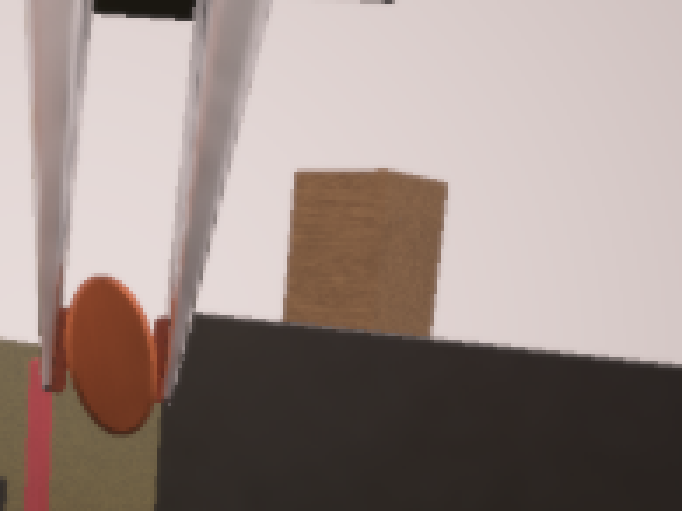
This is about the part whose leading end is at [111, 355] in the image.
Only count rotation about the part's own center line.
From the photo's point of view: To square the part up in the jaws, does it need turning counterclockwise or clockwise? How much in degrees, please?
clockwise, 16 degrees
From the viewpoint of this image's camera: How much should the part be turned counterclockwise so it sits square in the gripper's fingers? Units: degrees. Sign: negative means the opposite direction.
-16
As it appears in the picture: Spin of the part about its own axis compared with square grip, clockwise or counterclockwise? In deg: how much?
counterclockwise, 16 degrees
